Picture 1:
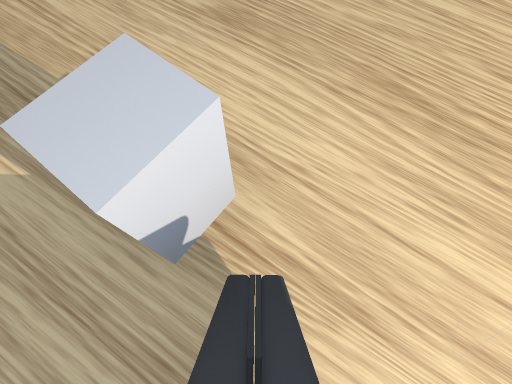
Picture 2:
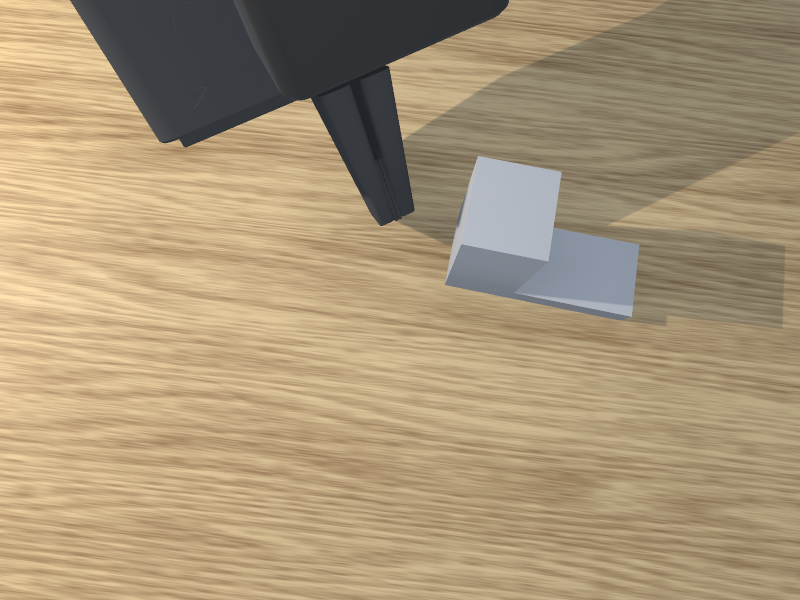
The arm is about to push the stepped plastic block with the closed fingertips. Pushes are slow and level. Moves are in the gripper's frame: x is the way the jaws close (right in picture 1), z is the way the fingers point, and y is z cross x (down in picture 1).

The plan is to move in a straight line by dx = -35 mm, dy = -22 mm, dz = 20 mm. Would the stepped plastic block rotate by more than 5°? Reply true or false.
true
